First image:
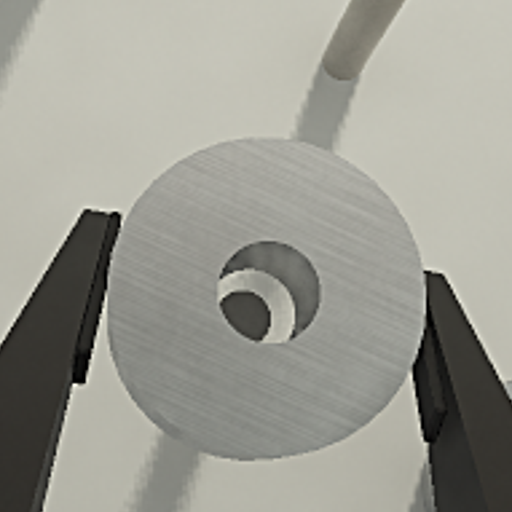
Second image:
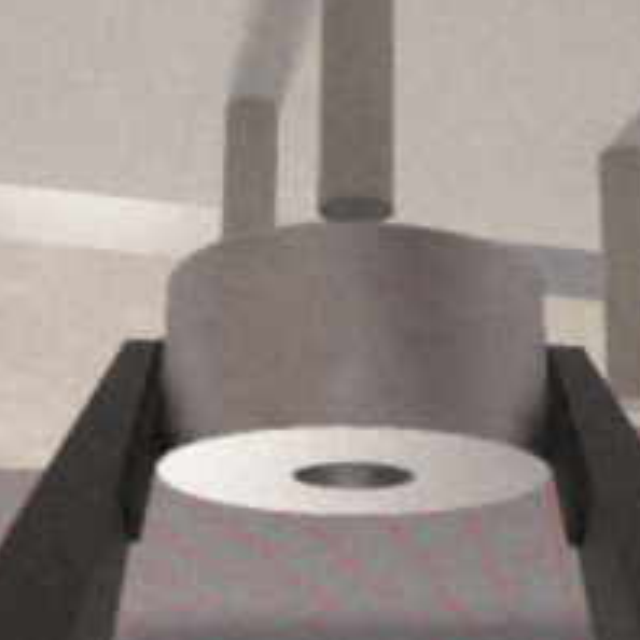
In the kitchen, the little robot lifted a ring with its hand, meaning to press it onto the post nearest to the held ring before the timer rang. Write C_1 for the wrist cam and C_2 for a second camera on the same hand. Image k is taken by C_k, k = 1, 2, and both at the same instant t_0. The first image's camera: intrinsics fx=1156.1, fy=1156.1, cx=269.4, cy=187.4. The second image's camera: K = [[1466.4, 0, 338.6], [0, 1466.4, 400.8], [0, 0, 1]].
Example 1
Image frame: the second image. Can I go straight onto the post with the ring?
Yes. It's lined up and straight, so slide it straight on.
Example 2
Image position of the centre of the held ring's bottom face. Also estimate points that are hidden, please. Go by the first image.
(249, 314)
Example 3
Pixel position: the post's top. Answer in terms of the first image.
(242, 318)
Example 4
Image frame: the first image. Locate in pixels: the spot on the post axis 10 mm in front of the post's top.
(252, 306)
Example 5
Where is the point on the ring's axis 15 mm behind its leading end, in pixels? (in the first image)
(267, 294)
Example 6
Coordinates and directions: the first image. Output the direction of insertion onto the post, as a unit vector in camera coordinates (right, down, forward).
[-0.14, 0.25, 0.96]
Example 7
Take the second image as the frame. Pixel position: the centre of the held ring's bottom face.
(355, 292)
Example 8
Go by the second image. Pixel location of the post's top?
(355, 211)
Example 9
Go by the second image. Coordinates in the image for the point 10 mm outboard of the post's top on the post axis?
(354, 316)
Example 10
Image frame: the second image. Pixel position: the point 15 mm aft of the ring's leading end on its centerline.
(353, 458)
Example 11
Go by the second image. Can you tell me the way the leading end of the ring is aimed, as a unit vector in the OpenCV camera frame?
[0.01, -0.96, 0.27]
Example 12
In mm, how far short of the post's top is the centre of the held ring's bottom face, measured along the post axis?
8.0 mm
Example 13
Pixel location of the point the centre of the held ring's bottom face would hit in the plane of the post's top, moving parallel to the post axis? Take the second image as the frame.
(355, 208)
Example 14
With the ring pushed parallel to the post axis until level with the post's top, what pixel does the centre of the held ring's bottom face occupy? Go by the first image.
(241, 324)
